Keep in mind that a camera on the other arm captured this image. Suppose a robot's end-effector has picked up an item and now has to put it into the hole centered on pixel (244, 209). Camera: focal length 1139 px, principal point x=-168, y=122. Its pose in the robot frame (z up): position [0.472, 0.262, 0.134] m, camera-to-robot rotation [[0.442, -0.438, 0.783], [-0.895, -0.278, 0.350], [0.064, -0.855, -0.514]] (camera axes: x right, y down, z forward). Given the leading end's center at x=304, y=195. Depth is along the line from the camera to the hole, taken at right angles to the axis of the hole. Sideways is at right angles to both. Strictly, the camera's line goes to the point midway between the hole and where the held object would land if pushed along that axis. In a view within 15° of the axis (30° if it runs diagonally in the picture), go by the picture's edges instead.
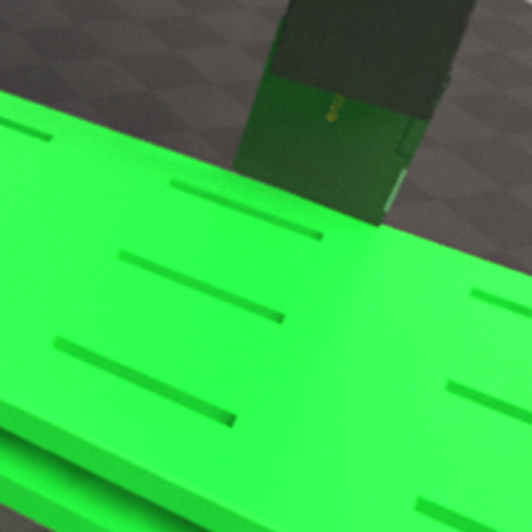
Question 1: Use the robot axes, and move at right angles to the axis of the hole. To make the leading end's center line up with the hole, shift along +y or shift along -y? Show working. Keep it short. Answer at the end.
Move right ≈ -8.0 mm, along [-0.02, -1.00, 0.00]
Move farther from the camera ≈ -8.0 mm, along [1.00, -0.02, 0.00]
y: -8.0 × -1.0 + -8.0 × -0.02 = 8.2 mm
So: +y

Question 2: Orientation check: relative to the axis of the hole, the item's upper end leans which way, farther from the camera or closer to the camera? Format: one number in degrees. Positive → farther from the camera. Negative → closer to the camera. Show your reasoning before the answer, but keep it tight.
If it were straight, the item would be seen about 60° from end-on
It's seen about 48° from end-on
Its upper end leans 60 - 48 = 12° closer to the camera, so its leading end points farther from the camera
So: -12

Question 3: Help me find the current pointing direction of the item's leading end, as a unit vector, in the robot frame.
[0.21, 0.03, -0.98]

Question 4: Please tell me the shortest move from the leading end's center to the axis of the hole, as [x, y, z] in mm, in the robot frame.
[-7.9, 8.1, 0.0]

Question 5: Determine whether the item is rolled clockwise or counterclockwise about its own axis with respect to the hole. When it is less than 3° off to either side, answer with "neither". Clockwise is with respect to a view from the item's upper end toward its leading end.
neither

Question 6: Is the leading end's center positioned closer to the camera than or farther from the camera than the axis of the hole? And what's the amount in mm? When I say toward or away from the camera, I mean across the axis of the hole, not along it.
farther, 8.0 mm

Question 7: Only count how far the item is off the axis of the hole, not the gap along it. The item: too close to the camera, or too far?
Too far

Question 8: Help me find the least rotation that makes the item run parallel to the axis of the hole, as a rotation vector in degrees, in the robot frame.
[-2, 12, 0]
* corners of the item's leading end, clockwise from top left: x=234, y=163, x=381, y=221, x=378, y=229, x=230, y=170
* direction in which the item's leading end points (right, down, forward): [0.00, 0.73, 0.68]
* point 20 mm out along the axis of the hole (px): x=277, y=101

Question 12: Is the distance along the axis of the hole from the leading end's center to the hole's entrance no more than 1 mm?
yes
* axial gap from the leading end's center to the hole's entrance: 1.0 mm
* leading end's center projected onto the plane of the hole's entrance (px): x=302, y=200
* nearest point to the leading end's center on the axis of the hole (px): x=245, y=204
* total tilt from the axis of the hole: 12°
